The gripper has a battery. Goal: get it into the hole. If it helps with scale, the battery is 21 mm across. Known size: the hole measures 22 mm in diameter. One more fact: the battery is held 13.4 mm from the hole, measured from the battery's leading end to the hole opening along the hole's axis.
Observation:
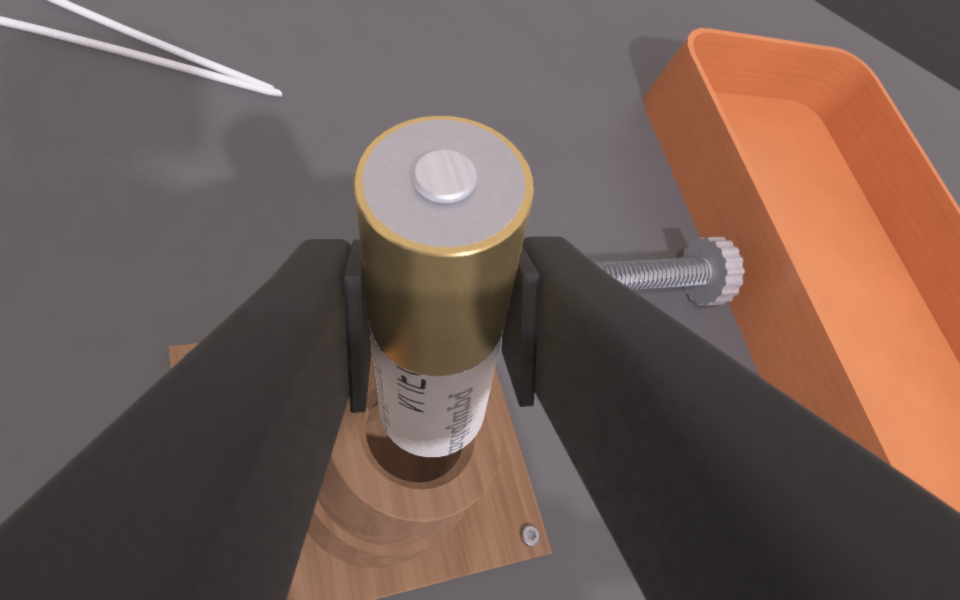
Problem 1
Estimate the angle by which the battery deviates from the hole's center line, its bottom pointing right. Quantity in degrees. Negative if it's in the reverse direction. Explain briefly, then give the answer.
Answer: Bottom at [432, 406]
50 mm back along its center line: [439, 272]
If it were straight, that would be at [533, 279]
The difference has a component of 91.5 px left
At about 6.72 px/mm, that's 91.5 / 6.72 = 13.6 mm
Its upper end leans asin(13.6 / 50) = 16° that way, so its bottom points right
Answer: +16
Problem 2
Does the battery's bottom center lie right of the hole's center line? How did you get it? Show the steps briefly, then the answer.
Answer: Bottom at [432, 406], hole at [418, 429]
Gap along the axis ≈ 13.4 mm
Pushed straight in, it lands at [414, 429]
Its miss has a component of 4.2 px left
Scale that way ≈ 4.53 px/mm
Offset = 4.2 / 4.53 = 0.9 mm
Answer: no
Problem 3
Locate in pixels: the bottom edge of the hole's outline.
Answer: [415, 479]
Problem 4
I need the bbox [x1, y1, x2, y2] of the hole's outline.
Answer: [368, 382, 466, 479]
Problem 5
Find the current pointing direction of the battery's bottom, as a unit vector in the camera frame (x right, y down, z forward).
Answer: [-0.08, 0.50, 0.86]
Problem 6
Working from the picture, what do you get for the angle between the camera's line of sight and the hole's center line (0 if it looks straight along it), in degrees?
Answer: 26°
